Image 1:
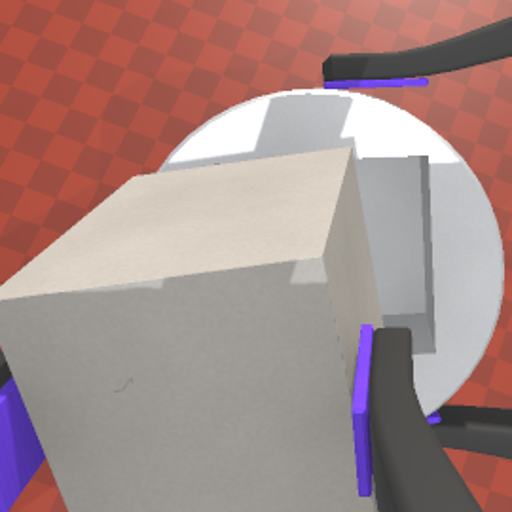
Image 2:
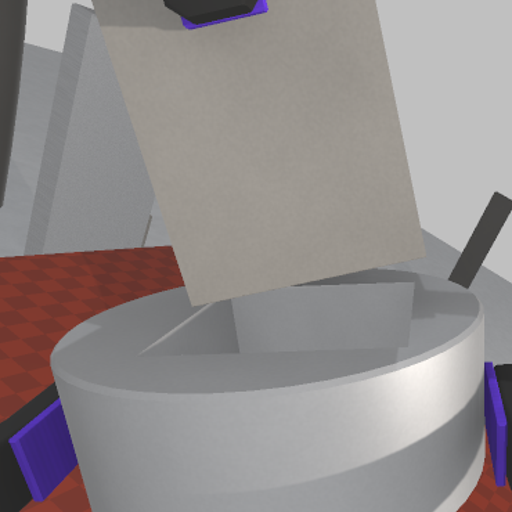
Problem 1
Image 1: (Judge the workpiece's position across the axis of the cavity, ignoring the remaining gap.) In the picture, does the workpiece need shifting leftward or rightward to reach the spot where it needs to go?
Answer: It needs shifting rightward.
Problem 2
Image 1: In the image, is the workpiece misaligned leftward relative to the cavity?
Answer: Yes
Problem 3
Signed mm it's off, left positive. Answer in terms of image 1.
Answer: 14 mm
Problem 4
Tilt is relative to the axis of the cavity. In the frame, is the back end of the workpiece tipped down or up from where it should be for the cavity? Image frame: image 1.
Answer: down
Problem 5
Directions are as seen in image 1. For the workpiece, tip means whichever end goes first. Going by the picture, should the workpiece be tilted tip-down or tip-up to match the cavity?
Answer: tip-down
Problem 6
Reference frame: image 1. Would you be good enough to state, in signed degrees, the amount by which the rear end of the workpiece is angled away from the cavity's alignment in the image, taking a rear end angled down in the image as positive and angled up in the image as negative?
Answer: +9°
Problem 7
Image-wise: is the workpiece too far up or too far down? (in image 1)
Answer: Too far up
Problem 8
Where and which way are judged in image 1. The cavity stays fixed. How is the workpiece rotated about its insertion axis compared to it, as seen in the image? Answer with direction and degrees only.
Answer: counterclockwise 6 degrees
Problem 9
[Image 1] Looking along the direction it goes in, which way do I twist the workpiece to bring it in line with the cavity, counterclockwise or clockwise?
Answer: Twist it 6° clockwise.
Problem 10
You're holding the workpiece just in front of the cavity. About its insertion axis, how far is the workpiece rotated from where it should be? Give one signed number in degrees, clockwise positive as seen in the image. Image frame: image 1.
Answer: -6°
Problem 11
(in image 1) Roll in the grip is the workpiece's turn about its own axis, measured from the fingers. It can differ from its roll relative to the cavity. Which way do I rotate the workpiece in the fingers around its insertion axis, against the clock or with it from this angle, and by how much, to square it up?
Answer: With the clock, 6°
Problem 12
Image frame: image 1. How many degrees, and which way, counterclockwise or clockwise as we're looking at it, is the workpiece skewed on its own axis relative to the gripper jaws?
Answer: 6 degrees counterclockwise
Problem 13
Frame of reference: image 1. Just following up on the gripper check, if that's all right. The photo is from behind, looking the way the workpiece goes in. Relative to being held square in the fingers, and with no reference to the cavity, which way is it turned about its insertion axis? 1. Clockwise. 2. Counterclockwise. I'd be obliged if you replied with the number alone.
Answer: 2
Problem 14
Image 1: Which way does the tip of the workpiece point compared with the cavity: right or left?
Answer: Right
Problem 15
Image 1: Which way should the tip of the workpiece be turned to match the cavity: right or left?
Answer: Left
